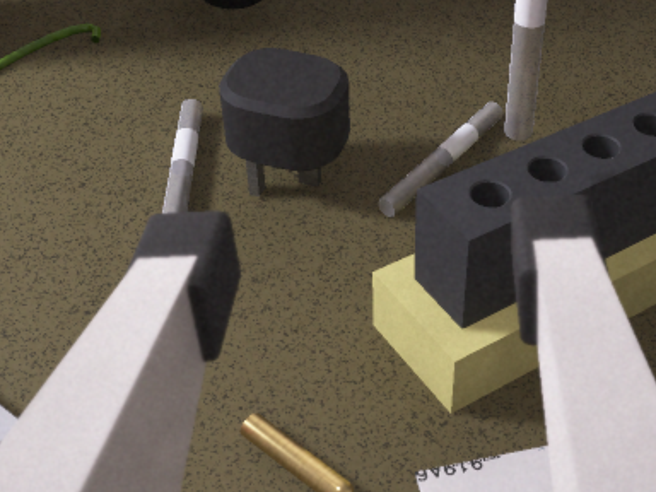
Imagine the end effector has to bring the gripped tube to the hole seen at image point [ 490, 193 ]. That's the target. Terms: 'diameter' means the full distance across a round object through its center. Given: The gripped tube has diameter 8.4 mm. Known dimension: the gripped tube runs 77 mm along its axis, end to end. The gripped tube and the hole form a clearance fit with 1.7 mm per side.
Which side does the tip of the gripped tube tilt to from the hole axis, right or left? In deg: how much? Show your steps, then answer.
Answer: Tip at (518, 133)
30 mm back along its center line: (526, 46)
If it were straight, that would be at (527, 47)
The difference has a component of 0.9 px left
At about 3.57 px/mm, that's 0.9 / 3.57 = 0.3 mm
Its tail end leans asin(0.3 / 30) = 1° that way, so its tip points right
Final answer: right, 1 deg
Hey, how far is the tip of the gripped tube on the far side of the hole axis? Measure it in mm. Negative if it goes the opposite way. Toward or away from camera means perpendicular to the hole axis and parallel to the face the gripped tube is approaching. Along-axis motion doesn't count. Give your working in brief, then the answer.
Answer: Tip at (518, 133), hole at (490, 193)
Gap along the axis ≈ 15.9 mm
Pushed straight in, it lands at (513, 174)
Its miss has a component of 21.1 px away from the camera
Scale that way ≈ 2.09 px/mm
Offset = 21.1 / 2.09 = 10.1 mm
Final answer: 10.1
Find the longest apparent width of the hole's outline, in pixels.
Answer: 39 px
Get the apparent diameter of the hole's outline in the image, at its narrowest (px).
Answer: 25 px
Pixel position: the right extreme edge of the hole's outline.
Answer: (509, 195)
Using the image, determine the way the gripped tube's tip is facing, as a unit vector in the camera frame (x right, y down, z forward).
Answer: [-0.07, 0.71, 0.70]
